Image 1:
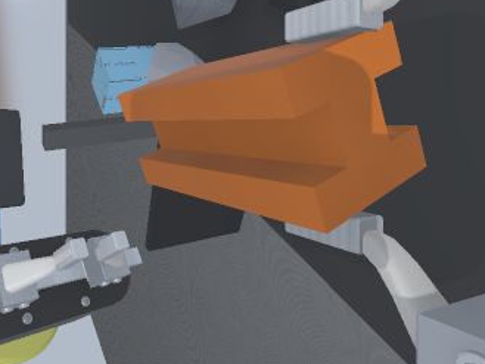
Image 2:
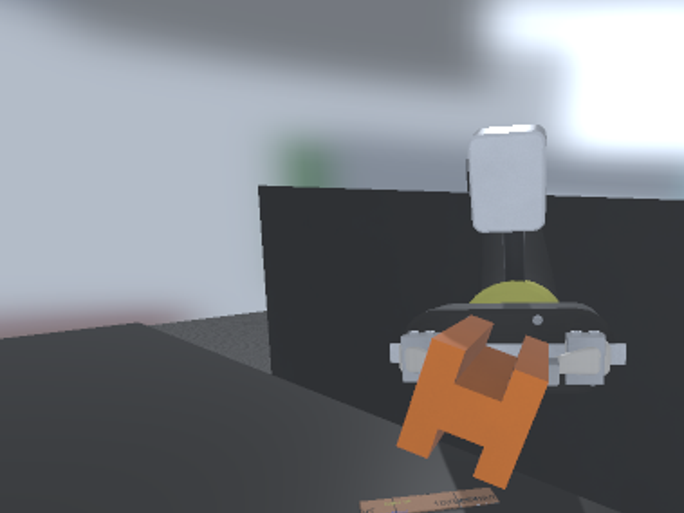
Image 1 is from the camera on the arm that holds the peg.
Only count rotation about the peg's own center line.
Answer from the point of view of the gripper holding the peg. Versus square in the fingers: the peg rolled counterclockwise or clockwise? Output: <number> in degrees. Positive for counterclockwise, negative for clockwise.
20

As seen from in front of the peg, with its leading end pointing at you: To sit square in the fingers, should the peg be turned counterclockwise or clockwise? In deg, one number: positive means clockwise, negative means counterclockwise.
-20
